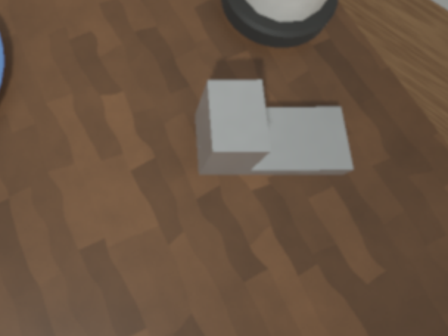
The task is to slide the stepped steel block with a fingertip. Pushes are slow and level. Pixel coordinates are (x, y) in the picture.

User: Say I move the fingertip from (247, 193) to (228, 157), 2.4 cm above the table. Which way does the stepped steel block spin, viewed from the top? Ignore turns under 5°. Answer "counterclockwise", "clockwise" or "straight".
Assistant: clockwise
